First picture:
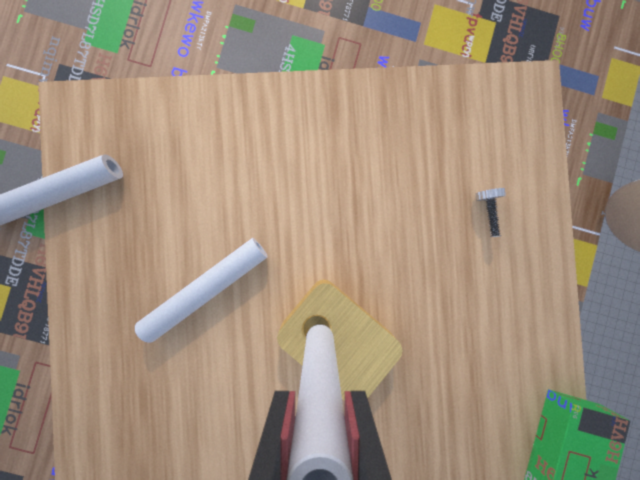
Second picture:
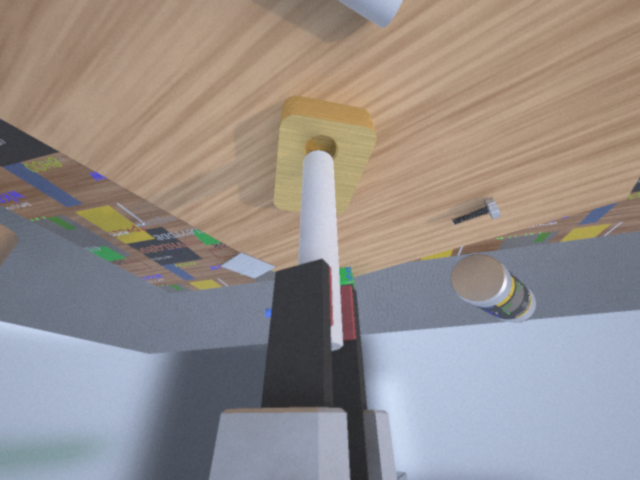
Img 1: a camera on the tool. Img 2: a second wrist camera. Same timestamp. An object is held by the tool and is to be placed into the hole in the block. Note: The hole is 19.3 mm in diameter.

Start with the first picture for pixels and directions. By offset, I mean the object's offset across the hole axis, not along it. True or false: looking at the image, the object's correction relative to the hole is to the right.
False
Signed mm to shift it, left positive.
1.9 mm
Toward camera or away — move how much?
3.3 mm toward the camera.
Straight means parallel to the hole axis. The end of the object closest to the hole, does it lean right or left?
It leans right.
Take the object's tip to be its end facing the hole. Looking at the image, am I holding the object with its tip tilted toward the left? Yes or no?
No
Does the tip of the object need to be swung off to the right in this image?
No.
